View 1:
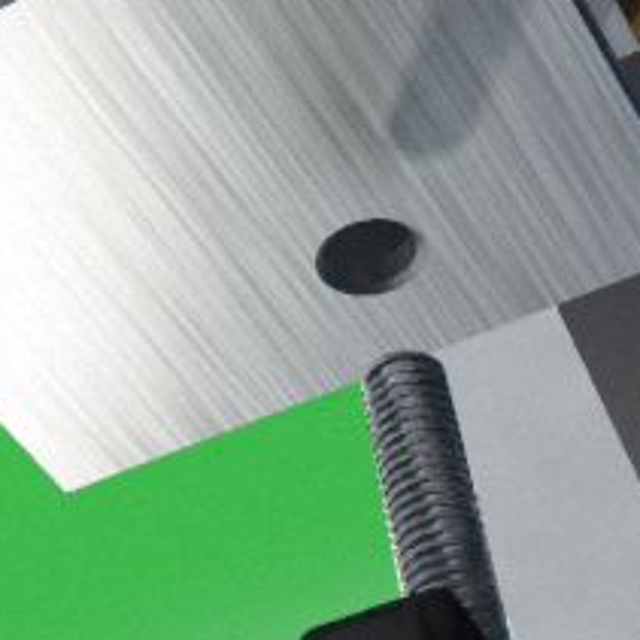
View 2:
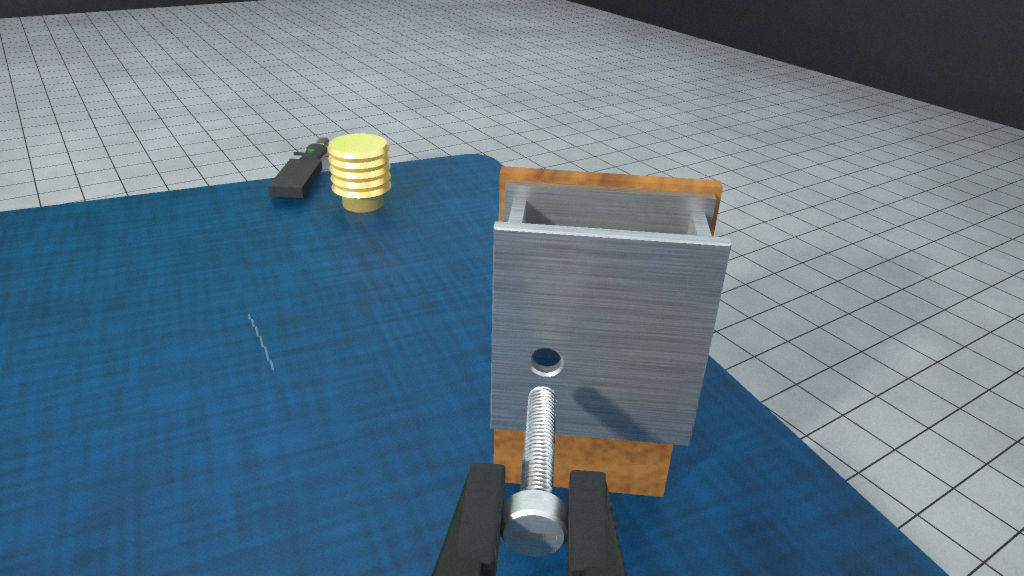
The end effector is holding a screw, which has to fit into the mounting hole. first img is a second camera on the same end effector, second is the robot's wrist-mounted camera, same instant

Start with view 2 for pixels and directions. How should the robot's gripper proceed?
It's lined up and straight, so guide it straight in.
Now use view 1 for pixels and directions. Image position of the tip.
(402, 377)
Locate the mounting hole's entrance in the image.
(371, 257)
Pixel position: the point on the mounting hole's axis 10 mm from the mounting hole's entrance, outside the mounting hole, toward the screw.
(394, 361)
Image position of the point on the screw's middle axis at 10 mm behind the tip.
(427, 491)
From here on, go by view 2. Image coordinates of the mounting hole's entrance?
(545, 362)
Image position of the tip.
(542, 396)
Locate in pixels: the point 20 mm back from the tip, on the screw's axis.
(538, 465)
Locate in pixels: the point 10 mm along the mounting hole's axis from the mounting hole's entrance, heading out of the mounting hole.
(543, 390)
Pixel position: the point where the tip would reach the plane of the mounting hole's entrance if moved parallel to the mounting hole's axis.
(545, 363)
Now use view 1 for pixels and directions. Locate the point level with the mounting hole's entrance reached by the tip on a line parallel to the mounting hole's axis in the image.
(374, 256)
